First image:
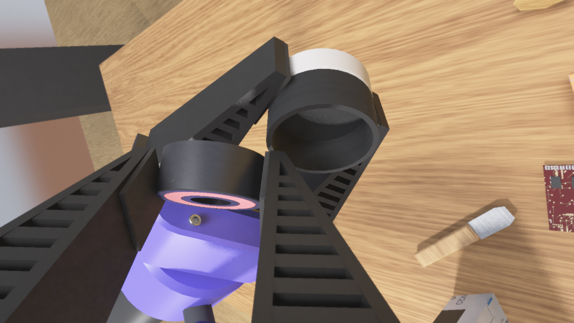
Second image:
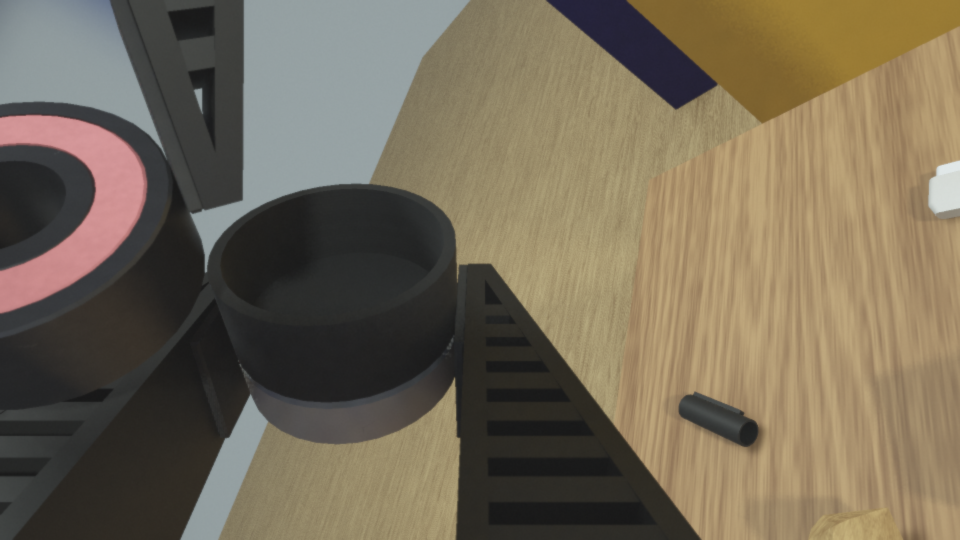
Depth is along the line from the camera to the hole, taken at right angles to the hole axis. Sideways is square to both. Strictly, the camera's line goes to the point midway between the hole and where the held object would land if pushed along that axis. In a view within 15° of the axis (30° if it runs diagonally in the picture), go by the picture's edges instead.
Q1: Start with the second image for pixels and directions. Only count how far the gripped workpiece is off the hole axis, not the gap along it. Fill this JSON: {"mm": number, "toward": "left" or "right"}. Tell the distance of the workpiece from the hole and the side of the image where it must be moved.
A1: {"mm": 31, "toward": "right"}

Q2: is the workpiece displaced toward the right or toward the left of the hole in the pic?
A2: toward the left

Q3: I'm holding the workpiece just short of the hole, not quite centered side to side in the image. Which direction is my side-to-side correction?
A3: Rightward.

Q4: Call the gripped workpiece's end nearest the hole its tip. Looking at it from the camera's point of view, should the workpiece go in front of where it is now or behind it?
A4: behind

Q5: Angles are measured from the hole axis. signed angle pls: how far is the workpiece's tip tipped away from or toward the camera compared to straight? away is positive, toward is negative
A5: +18°

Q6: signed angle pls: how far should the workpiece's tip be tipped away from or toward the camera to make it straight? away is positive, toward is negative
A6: -18°

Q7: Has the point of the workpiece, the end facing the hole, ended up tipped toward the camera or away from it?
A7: Away from it
